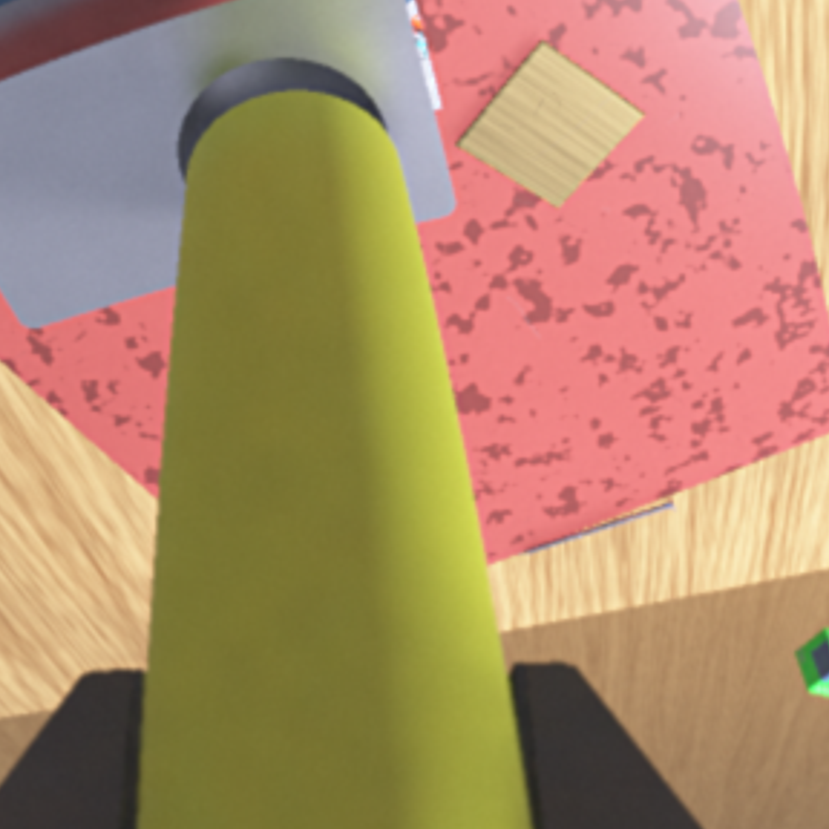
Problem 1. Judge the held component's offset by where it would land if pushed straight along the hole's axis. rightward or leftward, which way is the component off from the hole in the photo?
rightward
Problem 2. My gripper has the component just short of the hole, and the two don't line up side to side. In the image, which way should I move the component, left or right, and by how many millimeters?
Left, 1.7 mm
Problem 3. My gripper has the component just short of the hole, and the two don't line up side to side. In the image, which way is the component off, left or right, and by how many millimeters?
Right, 1.7 mm
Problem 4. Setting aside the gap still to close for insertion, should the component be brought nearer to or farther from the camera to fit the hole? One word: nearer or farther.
nearer
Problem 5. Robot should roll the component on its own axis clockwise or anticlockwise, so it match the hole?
anticlockwise
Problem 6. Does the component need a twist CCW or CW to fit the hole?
It needs a 14.7° twist CCW.
